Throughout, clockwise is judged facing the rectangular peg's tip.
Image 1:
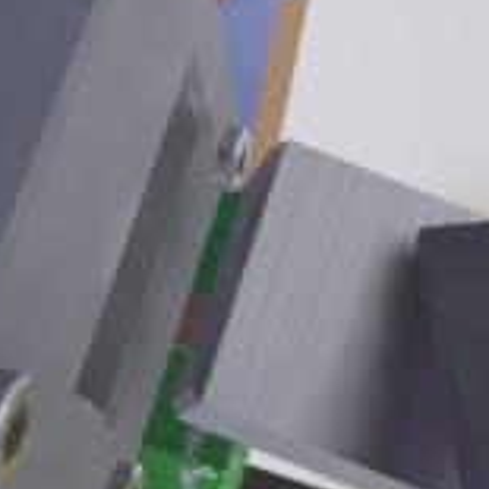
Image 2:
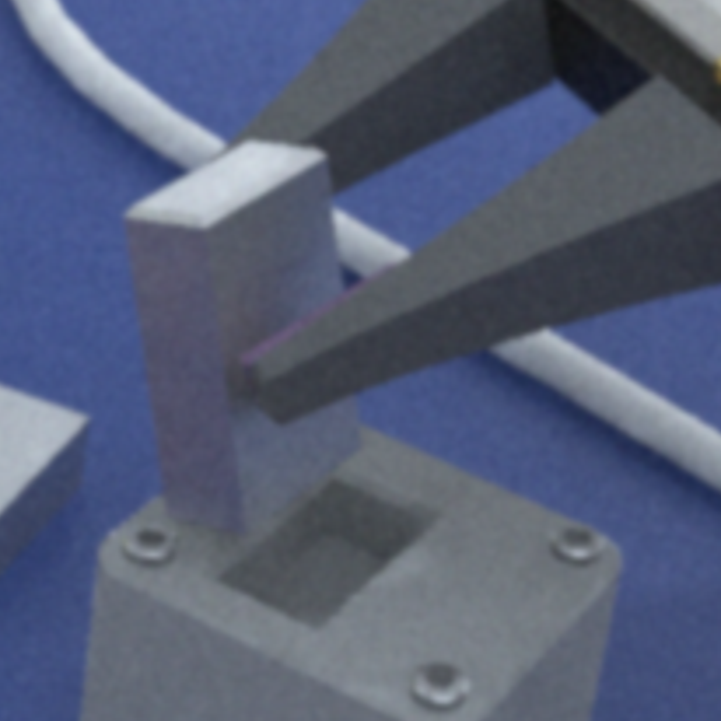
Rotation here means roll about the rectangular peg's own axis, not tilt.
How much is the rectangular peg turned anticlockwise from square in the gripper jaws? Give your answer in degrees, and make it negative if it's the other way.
-22
